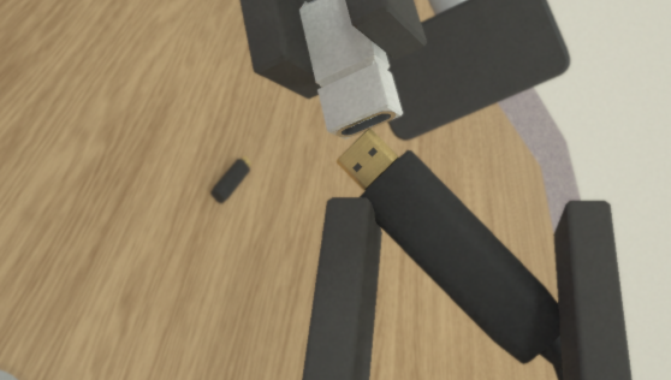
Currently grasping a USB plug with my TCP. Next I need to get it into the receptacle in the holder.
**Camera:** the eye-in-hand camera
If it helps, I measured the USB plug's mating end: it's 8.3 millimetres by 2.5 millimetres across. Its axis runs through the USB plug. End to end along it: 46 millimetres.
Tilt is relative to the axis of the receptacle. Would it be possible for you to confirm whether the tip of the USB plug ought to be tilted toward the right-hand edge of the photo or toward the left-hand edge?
It ought to be tilted toward the right-hand edge.
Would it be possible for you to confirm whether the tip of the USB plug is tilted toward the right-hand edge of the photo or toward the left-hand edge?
It is tilted toward the left-hand edge.
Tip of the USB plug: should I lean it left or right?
Right.
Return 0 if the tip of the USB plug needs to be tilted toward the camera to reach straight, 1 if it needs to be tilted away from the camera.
1
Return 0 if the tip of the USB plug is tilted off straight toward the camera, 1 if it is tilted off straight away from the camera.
0
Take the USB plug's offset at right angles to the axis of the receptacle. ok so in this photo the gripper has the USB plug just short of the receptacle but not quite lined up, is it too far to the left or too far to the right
too far to the left
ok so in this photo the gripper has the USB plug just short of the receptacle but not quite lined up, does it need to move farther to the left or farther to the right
farther to the right
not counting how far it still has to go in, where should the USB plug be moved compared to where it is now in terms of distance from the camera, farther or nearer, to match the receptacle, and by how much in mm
nearer, 2.4 mm
